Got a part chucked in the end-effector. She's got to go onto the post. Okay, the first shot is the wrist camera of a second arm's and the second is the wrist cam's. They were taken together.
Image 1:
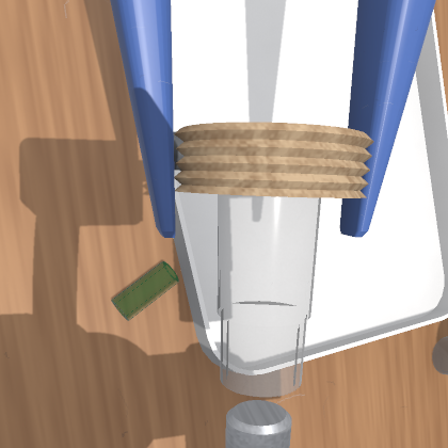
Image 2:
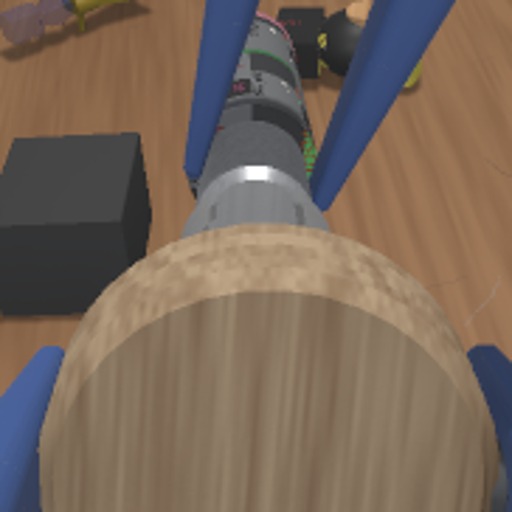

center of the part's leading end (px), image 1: (260,379)
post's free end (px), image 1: (259,412)
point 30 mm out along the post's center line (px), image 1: (263,326)
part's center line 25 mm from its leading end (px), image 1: (264,304)
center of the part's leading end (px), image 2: (256,252)
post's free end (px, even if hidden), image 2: (255,227)
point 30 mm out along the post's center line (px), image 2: (258,295)
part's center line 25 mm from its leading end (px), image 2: (259,314)
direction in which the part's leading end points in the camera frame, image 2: [0.01, -0.26, 0.97]
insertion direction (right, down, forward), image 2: [0.01, -0.26, 0.97]
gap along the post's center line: 1.2 cm
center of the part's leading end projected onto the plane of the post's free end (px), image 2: (255,227)
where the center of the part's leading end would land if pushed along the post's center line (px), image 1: (259,412)
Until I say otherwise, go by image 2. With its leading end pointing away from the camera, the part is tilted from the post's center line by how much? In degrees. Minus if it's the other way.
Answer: 0
